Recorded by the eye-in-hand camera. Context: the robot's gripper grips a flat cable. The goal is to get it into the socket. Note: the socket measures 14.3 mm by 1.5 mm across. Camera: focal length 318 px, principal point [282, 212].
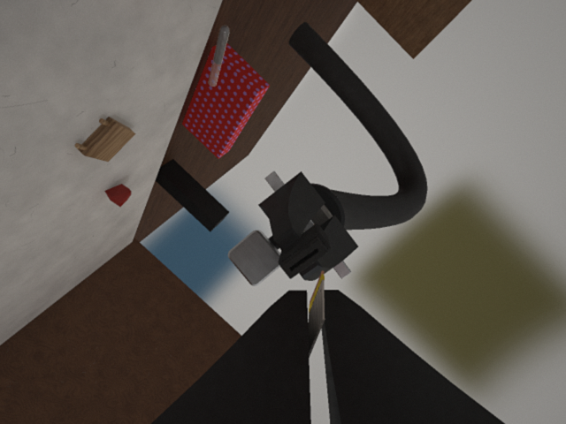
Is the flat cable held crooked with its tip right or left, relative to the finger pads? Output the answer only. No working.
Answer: Right

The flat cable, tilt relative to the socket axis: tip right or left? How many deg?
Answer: 2 degrees right

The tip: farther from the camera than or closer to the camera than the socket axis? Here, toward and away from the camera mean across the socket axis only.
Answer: Farther

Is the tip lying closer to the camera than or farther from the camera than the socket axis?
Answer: Farther

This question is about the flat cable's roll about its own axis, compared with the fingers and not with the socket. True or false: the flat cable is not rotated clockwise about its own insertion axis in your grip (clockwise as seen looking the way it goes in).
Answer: False

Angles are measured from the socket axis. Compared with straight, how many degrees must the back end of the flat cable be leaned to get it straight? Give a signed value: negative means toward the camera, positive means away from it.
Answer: +3°

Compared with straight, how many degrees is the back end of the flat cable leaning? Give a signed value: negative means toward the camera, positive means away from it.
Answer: -3°

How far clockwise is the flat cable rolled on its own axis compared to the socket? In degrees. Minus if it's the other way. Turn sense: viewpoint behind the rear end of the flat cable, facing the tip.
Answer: -32

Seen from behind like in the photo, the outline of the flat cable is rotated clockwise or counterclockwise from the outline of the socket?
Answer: counterclockwise

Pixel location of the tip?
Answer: [316, 286]

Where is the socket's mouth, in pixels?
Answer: [303, 259]

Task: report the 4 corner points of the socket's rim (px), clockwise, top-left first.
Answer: [289, 268], [316, 248], [318, 251], [291, 270]

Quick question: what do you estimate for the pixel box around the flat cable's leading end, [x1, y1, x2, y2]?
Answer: [309, 270, 324, 302]

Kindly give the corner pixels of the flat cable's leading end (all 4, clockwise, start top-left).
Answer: [321, 270], [324, 271], [311, 302], [309, 301]

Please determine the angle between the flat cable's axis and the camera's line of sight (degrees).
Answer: 21

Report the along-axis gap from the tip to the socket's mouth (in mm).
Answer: 10.1

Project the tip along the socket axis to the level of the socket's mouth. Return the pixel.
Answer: [316, 276]
